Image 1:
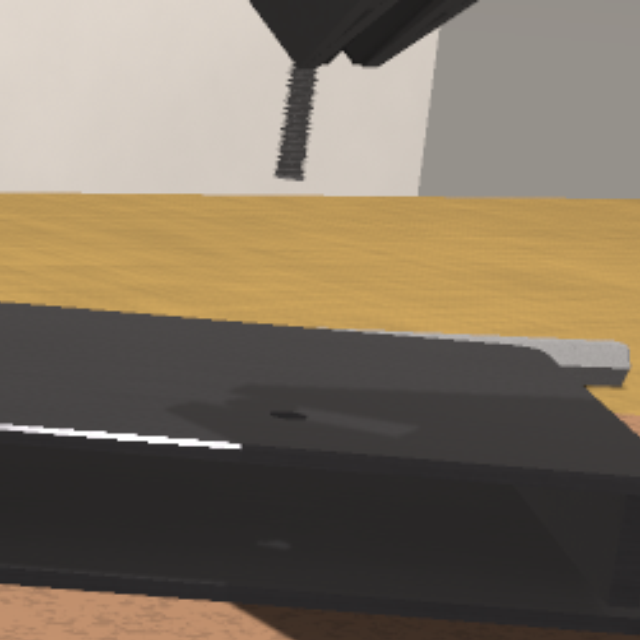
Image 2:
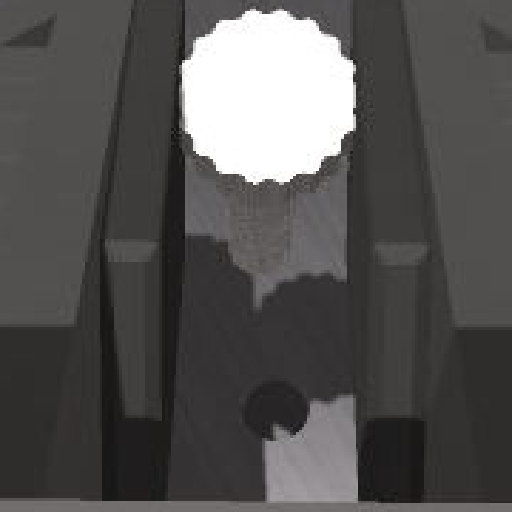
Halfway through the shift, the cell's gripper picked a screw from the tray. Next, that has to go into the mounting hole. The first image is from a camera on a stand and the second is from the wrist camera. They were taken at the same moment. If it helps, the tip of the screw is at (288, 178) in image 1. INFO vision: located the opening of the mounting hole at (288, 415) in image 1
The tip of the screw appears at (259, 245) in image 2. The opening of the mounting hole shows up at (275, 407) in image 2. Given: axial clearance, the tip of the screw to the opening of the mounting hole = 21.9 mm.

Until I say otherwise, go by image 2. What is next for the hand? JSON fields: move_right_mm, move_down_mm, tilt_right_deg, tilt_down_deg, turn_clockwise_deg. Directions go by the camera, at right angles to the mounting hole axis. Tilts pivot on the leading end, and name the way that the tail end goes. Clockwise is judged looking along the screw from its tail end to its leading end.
{"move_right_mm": 0.9, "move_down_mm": 2.3, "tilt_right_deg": -1, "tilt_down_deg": -2, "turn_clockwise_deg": 0}
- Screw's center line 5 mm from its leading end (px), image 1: (296, 122)
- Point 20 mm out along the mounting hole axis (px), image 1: (313, 201)
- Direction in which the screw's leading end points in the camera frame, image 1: [-0.11, 0.93, 0.35]
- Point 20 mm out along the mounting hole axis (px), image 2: (278, 304)
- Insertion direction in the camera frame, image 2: [-0.01, 0.39, 0.92]
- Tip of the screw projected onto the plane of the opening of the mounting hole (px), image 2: (259, 365)
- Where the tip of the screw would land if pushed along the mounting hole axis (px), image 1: (262, 412)

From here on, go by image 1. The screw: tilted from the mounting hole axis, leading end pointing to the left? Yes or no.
Yes

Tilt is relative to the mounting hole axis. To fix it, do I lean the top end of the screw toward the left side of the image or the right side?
Left side
